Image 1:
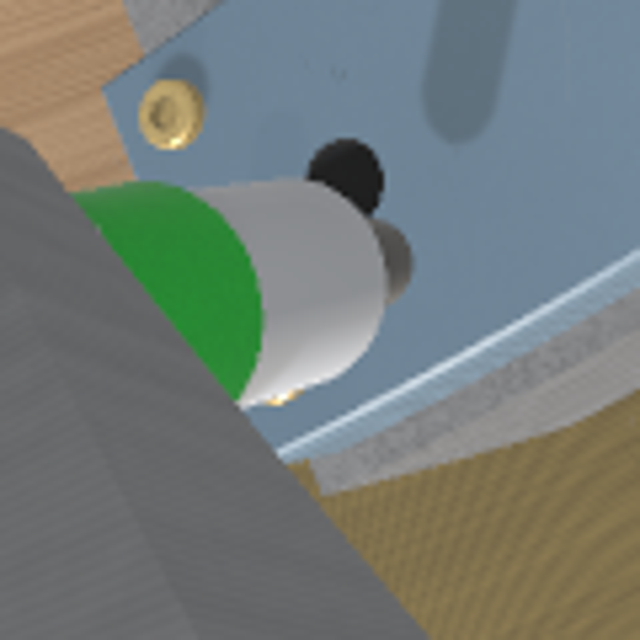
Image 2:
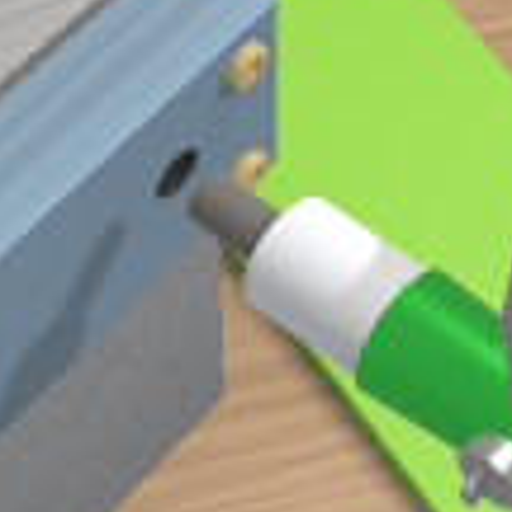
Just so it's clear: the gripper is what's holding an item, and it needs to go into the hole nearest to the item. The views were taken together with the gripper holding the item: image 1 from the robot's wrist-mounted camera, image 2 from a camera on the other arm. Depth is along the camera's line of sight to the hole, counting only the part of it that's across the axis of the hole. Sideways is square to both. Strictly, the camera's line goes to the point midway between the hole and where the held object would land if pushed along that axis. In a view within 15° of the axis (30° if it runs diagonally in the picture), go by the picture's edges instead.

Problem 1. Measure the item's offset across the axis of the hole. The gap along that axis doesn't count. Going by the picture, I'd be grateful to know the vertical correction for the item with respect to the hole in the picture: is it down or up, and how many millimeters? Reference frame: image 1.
Up, 5.1 mm
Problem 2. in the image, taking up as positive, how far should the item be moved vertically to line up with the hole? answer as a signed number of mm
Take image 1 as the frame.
+5.1 mm
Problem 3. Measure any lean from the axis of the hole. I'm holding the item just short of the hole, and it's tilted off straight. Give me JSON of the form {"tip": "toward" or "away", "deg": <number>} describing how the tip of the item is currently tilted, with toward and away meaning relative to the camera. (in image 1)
{"tip": "away", "deg": 3}
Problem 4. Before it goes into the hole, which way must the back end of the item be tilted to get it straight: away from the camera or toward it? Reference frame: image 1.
The back end must be tilted 3° away from the camera.
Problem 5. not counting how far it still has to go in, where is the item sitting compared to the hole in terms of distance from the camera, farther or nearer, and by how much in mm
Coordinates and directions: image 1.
nearer, 6.4 mm
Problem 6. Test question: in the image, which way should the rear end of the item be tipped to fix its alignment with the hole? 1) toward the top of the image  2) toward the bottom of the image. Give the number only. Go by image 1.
1
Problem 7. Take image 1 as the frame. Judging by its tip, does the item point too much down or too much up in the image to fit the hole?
up
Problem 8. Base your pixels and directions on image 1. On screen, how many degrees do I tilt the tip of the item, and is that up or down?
5°, down
